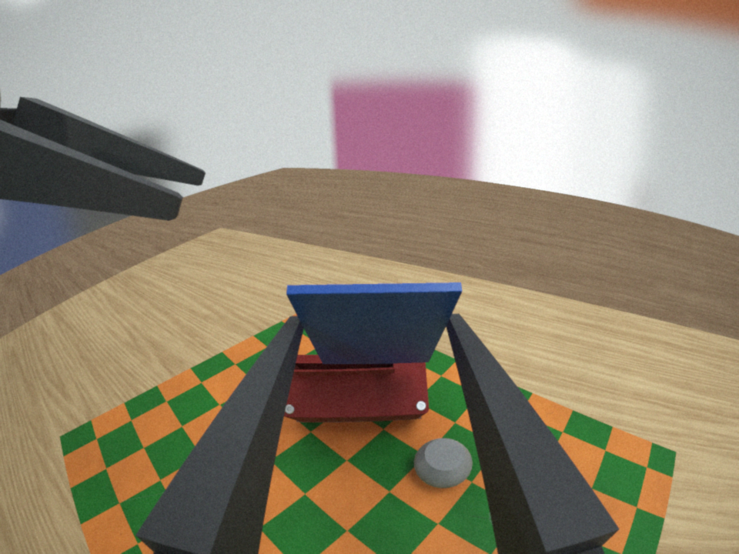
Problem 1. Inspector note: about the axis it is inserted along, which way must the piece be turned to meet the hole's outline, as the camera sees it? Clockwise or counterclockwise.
counterclockwise
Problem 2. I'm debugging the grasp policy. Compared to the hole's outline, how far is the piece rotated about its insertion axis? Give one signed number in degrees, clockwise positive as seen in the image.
2°
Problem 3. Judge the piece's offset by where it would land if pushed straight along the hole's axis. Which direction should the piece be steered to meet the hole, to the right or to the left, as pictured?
It should be steered to the left.
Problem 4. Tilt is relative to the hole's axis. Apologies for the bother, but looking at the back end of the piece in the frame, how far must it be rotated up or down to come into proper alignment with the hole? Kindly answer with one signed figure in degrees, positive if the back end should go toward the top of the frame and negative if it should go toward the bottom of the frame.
-2°
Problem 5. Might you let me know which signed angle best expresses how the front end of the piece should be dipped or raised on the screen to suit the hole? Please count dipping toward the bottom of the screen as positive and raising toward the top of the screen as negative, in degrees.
-2°
